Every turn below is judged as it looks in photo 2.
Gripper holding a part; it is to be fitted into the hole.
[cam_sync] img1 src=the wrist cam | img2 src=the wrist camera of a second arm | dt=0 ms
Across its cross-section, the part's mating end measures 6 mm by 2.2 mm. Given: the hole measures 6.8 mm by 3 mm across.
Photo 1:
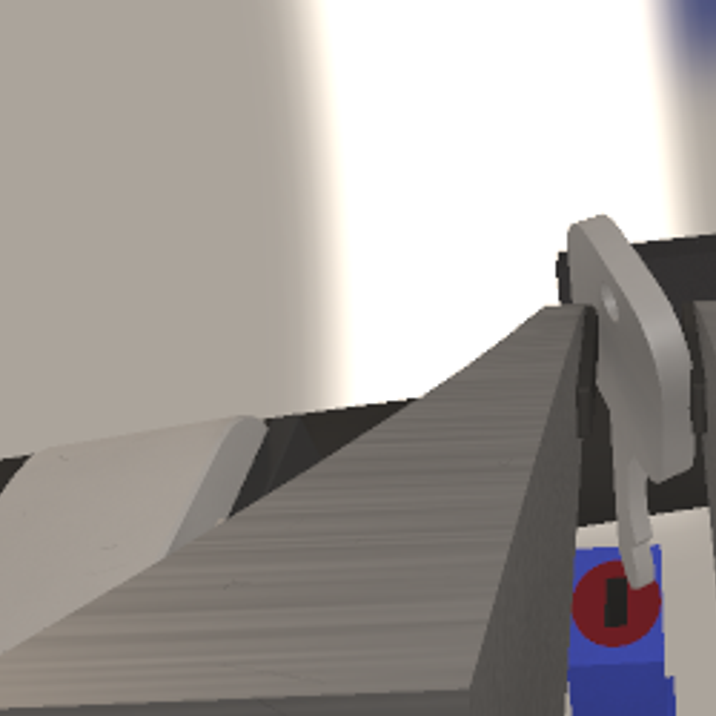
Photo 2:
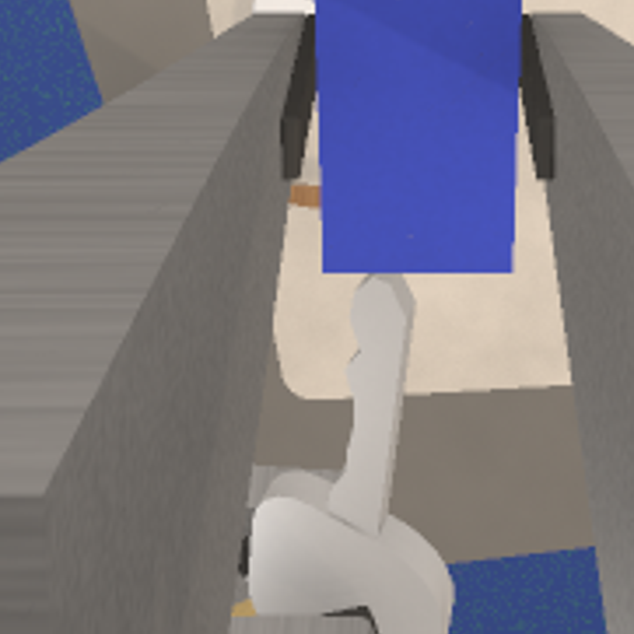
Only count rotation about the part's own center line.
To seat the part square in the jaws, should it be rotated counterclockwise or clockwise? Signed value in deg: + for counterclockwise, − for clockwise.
25
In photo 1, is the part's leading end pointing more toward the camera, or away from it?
Away
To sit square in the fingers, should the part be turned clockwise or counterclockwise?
Counterclockwise
